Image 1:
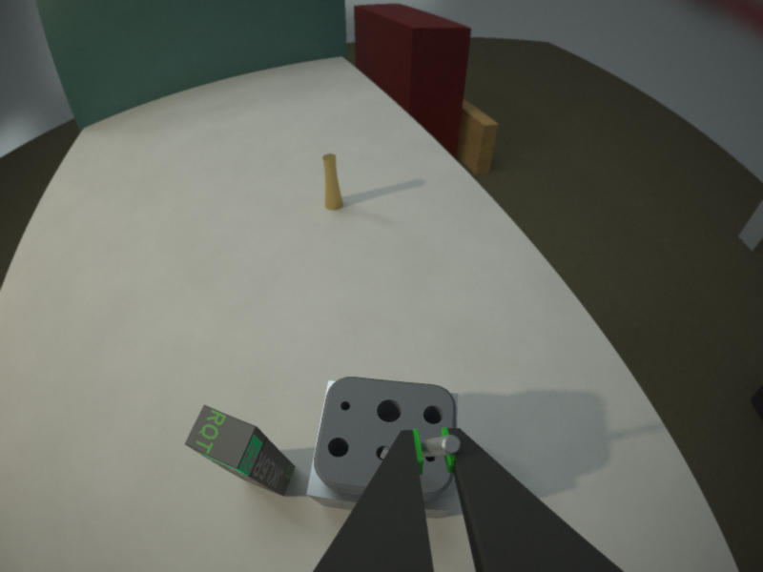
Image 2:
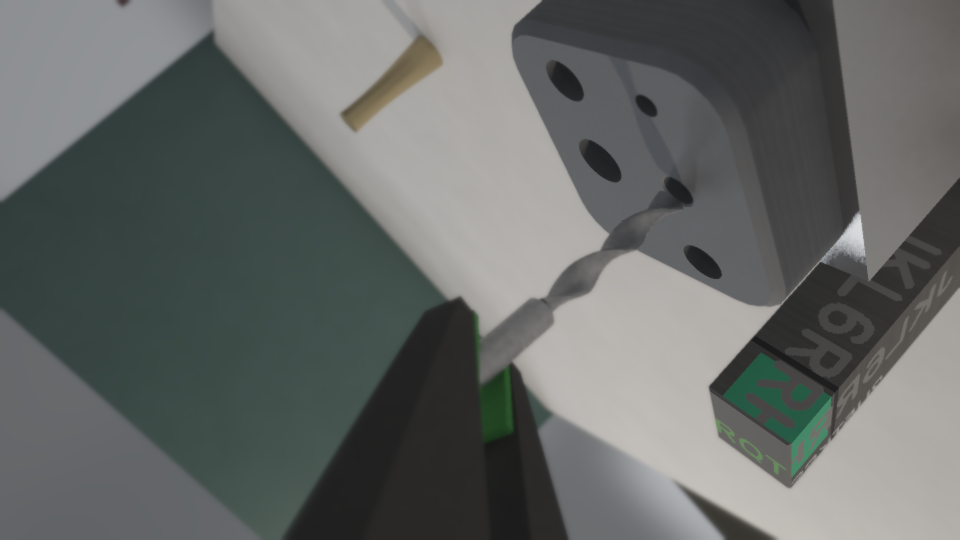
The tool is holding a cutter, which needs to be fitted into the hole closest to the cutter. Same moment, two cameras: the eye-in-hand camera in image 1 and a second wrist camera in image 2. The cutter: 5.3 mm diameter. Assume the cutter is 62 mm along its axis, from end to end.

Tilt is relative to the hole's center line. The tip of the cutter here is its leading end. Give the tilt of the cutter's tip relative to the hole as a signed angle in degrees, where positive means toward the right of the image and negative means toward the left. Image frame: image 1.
-16°
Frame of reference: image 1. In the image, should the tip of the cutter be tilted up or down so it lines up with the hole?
down
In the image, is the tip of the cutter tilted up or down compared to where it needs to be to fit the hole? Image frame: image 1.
up
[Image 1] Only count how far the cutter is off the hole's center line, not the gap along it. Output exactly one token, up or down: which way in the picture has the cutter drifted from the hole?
down
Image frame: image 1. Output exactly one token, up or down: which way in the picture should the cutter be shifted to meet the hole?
up
